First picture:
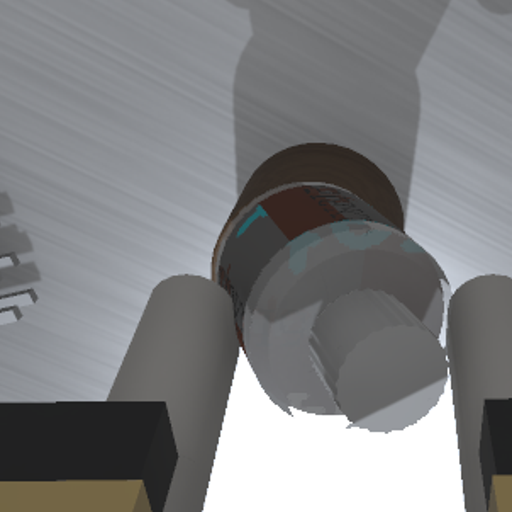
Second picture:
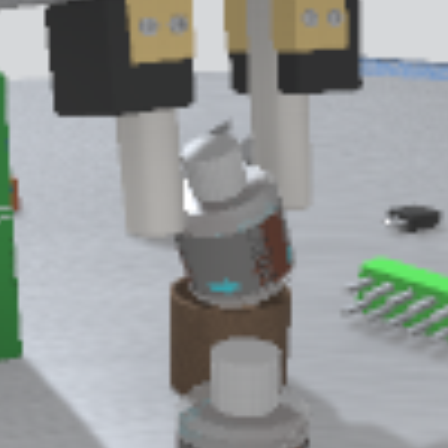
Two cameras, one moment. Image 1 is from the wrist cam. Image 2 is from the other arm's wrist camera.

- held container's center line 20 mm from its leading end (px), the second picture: (227, 218)
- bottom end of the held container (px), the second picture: (243, 279)
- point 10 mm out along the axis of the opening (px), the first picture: (304, 308)
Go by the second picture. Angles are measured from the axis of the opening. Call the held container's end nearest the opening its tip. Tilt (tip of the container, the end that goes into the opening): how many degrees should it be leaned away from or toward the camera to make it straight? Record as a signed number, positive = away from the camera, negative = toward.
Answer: -15°
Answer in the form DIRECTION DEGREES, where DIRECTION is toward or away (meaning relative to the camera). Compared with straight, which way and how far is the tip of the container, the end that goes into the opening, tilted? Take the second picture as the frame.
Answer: away 15
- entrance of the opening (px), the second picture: (230, 289)
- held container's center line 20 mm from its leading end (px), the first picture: (339, 313)
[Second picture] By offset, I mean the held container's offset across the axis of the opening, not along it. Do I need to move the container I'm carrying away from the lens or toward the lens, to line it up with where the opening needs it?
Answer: I need to move it away from the lens.
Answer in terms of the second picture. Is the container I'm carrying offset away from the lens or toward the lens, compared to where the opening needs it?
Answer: It's offset toward the lens.
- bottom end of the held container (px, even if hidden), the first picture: (303, 267)
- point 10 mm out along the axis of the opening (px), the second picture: (232, 255)
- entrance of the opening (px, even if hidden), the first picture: (309, 283)
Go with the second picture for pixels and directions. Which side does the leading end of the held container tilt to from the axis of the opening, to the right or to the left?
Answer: right
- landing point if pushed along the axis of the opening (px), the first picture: (306, 257)
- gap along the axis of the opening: 4 mm
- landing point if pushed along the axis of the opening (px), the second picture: (242, 293)
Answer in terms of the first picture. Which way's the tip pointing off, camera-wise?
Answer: Away from the camera.
